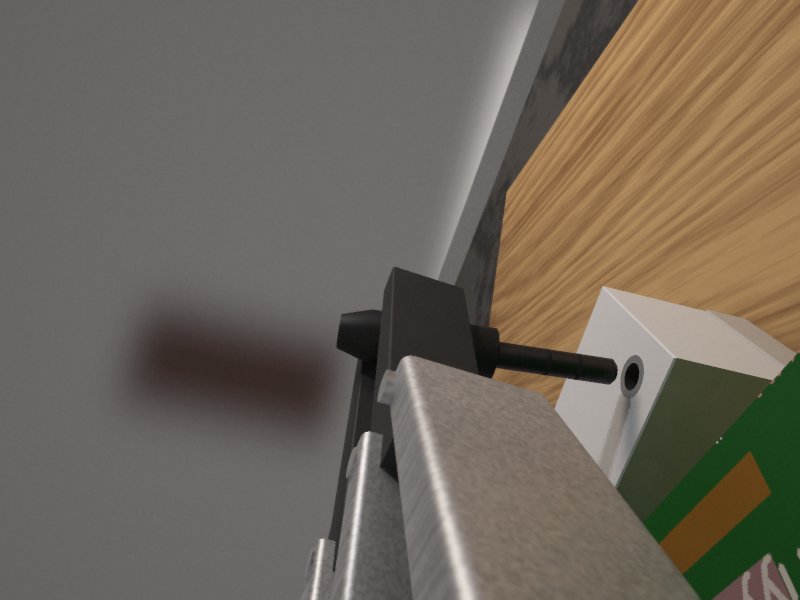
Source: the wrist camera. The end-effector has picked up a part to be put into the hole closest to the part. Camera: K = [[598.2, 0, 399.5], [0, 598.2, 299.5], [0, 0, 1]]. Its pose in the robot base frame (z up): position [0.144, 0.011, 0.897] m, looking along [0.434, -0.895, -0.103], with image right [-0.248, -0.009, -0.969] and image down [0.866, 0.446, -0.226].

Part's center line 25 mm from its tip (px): (512, 357)
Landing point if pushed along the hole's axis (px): (631, 376)
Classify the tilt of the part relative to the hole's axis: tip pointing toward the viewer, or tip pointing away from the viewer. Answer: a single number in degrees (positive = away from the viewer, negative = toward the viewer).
-3
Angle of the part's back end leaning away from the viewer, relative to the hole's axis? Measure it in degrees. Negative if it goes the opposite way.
3
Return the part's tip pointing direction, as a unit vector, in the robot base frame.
[-0.09, 0.01, -1.00]
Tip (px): (613, 372)
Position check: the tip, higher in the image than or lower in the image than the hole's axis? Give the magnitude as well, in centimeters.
0.01 cm higher
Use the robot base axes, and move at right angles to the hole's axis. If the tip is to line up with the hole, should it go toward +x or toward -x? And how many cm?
0.00 cm
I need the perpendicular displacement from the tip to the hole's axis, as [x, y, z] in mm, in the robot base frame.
[0.0, 0.1, 0.0]
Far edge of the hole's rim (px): (625, 375)
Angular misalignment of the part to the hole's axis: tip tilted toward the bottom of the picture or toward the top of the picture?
Up
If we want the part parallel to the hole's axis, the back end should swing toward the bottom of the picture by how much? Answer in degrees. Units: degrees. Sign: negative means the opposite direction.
-4
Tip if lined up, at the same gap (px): (613, 372)
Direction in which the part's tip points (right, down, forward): [0.99, 0.15, 0.06]
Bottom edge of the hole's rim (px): (628, 390)
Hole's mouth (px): (631, 376)
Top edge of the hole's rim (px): (634, 362)
